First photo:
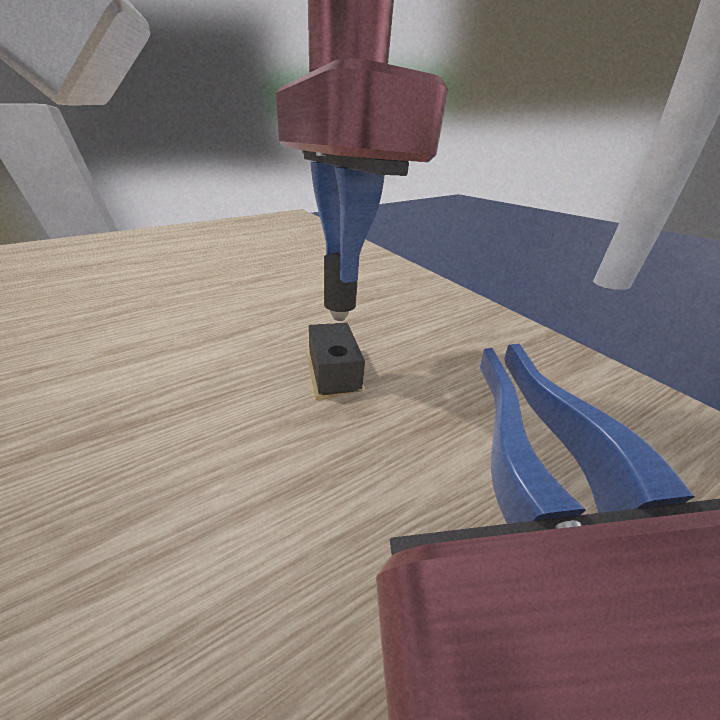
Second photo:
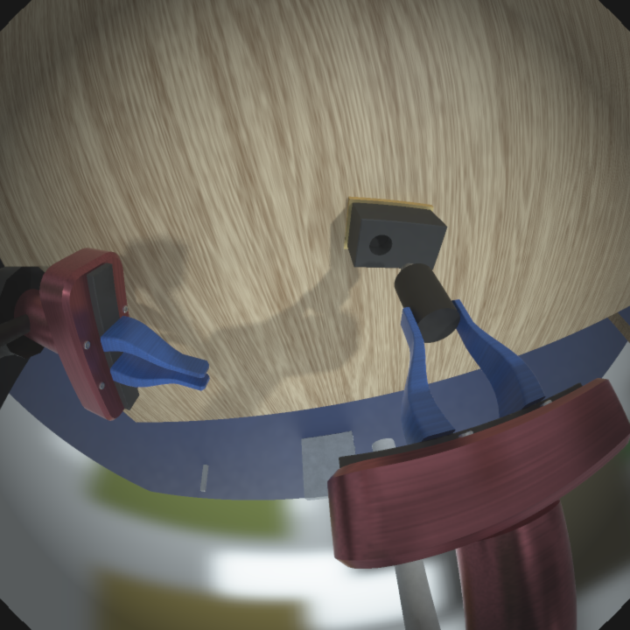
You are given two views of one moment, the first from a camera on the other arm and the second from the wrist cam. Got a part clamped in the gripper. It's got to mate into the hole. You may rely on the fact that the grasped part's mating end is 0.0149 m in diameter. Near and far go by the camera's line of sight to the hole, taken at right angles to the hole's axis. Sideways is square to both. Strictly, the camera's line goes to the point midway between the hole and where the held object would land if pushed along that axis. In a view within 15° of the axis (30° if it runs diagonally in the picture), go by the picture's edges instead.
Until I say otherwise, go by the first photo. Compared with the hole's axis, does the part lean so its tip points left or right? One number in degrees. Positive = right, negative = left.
0.1

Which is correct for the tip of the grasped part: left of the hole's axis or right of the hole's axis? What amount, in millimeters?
0 mm

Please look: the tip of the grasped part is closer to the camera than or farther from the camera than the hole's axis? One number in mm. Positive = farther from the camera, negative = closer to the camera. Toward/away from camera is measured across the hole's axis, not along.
12
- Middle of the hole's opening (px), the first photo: [337, 350]
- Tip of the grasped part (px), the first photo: [339, 318]
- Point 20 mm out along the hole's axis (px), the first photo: [338, 329]
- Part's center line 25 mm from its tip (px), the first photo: [340, 288]
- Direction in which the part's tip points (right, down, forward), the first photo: [-0.07, 0.81, 0.58]
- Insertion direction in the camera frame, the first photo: [-0.07, 0.81, 0.58]
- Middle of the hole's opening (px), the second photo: [380, 245]
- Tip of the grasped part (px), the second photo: [407, 269]
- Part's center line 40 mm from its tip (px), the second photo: [432, 315]
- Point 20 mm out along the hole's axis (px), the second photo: [389, 261]
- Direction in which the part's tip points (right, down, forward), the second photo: [-0.07, -0.70, 0.71]
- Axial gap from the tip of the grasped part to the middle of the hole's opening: 23 mm
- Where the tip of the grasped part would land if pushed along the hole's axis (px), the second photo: [396, 249]
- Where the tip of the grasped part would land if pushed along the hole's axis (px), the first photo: [338, 342]
